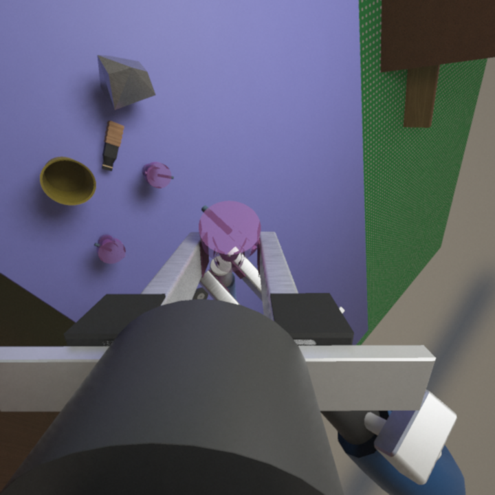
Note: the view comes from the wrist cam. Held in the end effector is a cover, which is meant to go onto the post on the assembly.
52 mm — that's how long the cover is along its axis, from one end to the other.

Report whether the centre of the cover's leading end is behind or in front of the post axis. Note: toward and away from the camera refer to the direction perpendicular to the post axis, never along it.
In front
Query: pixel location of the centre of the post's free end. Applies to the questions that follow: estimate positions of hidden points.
[220, 264]
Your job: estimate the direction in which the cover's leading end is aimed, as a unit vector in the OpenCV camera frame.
[-0.08, 0.44, 0.89]
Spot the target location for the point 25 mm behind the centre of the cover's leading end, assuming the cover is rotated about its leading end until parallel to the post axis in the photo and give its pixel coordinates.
[227, 245]
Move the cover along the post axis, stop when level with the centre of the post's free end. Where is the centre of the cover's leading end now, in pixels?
[230, 270]
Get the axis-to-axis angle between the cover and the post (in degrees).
3.3
